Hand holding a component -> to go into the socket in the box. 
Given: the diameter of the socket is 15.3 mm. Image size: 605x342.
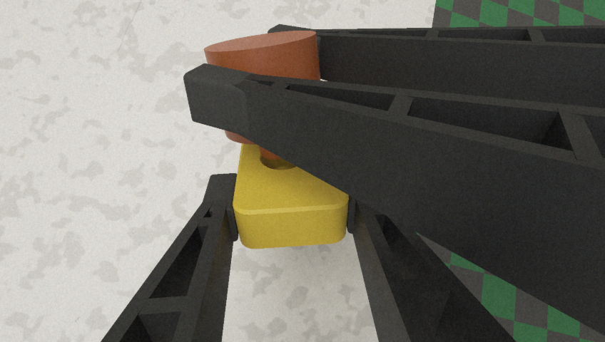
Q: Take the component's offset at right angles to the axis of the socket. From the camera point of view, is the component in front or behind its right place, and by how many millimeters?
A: Behind, 1 mm
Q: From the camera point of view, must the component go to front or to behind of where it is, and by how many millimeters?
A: To front, 1 mm
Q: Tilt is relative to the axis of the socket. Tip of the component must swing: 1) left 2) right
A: 1
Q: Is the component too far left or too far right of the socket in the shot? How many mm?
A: Left, 1 mm
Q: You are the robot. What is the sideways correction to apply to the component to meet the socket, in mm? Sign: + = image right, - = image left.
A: +1 mm
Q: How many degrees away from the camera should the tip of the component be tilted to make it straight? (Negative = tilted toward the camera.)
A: 9°
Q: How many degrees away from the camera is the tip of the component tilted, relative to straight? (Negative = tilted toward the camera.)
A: -9°
